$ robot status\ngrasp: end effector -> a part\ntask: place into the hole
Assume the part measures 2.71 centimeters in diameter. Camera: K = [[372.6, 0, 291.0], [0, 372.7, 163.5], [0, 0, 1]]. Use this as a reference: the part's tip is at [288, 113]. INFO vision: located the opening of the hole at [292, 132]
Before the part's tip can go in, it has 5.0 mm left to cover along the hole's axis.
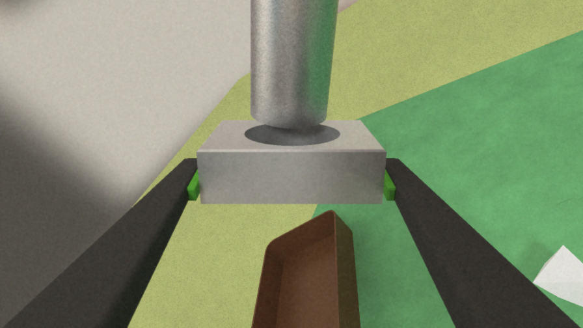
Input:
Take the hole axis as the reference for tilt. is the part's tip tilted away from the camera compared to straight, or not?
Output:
yes

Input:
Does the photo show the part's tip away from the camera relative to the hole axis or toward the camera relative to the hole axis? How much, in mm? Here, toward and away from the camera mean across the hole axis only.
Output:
9 mm away

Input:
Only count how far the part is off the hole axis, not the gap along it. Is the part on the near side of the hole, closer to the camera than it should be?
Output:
No

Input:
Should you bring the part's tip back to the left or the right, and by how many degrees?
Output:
The right, 3.1°

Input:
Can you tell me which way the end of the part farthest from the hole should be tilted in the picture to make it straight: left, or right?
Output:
Left

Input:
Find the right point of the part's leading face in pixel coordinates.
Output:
[326, 115]

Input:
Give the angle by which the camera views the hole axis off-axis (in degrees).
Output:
75.8

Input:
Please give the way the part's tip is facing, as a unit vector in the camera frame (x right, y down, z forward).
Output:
[-0.05, 0.87, 0.48]

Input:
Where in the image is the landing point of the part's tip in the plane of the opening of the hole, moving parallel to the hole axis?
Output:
[288, 126]
